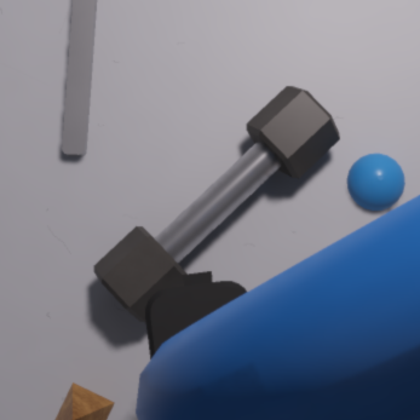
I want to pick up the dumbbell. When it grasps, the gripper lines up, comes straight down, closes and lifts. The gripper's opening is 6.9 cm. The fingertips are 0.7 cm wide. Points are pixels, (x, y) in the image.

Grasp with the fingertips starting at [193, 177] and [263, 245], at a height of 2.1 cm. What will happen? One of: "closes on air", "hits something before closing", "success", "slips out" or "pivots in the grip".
success
